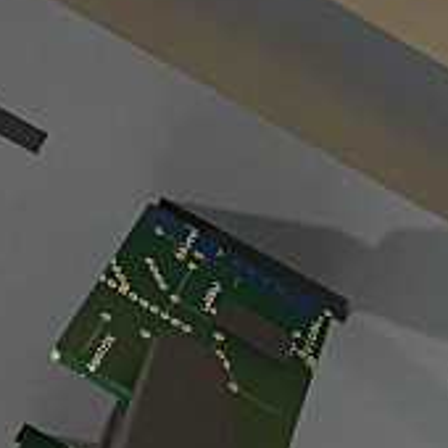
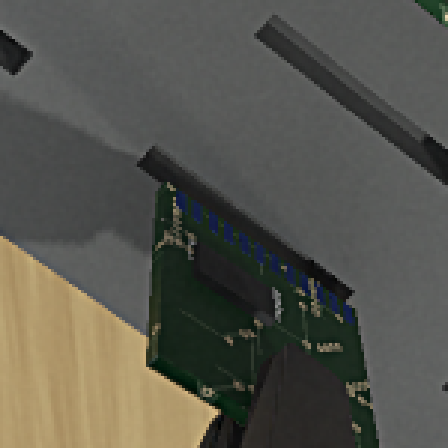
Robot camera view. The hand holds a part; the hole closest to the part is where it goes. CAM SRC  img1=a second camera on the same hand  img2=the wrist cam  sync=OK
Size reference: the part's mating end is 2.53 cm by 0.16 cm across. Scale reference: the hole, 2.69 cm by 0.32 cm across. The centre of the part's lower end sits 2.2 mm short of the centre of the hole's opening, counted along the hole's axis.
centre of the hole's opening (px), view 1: (254, 261)
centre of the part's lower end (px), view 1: (238, 261)
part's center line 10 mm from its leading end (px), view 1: (217, 306)
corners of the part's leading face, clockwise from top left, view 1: (150, 201), (333, 312), (326, 322), (144, 211)
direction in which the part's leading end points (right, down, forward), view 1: [0.17, -0.32, 0.93]
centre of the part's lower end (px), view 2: (258, 251)
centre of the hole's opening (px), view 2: (247, 229)
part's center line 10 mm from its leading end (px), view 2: (262, 303)
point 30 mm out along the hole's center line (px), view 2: (223, 398)
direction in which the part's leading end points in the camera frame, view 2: [-0.17, -0.34, 0.93]
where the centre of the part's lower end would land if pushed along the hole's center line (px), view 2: (260, 240)
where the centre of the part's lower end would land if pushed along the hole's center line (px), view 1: (241, 252)

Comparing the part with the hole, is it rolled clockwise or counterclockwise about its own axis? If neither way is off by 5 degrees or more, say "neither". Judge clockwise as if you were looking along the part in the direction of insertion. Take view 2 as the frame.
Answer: neither

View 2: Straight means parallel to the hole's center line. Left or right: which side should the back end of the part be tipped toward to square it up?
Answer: Left

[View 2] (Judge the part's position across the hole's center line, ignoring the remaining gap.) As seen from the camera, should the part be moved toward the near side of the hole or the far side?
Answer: near

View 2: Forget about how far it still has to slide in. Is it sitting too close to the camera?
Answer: No

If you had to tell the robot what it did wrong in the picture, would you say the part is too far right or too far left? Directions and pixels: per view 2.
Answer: I'd say it's too far right.

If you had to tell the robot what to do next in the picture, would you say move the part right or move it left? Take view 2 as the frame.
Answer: I'd say move it left.

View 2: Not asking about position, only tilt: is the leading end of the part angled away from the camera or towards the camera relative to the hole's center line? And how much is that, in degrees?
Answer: 0 degrees

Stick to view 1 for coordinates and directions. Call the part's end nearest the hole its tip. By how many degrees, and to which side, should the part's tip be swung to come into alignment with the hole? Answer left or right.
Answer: 5 degrees, left

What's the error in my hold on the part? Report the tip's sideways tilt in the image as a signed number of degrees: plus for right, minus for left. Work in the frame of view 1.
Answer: 5°
